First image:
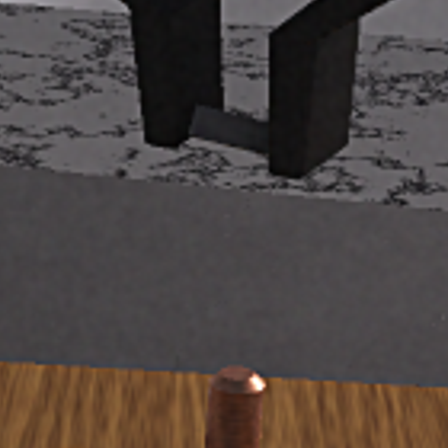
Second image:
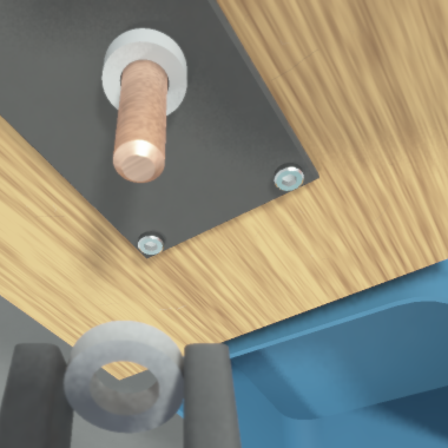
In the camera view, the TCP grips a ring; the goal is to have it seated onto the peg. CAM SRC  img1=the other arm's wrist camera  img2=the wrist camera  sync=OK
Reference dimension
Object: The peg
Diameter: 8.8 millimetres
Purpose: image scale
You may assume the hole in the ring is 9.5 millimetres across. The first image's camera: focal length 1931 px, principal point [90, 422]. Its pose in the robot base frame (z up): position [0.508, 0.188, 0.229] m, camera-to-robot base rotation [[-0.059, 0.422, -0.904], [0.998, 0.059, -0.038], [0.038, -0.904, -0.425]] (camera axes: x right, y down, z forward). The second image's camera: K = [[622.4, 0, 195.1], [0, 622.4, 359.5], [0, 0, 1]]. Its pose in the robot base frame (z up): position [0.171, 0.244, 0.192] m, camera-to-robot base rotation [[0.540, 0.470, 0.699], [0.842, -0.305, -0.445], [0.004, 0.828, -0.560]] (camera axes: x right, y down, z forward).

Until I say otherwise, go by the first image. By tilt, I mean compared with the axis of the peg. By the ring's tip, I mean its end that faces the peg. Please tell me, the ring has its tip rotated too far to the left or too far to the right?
Too far to the left.

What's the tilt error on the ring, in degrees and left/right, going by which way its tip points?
9.9° left

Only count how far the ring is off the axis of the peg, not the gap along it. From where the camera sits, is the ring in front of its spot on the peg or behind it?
in front

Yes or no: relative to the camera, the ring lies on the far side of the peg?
No

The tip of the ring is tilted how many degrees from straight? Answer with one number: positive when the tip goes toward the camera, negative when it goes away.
+16.2°

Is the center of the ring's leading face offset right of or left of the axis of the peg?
Left

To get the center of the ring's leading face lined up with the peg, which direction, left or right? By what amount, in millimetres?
Right, 2 mm
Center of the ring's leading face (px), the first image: [241, 148]
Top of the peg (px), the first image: [237, 373]
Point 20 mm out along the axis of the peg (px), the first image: [246, 255]
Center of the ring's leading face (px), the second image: [127, 367]
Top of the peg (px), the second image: [138, 168]
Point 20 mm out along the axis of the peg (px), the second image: [132, 254]
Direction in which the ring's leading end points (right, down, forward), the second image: [-0.01, -0.60, 0.80]
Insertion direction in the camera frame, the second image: [0.00, -0.83, 0.56]
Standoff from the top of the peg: 38 mm
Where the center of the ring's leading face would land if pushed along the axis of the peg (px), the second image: [139, 186]
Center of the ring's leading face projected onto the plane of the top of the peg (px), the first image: [224, 380]
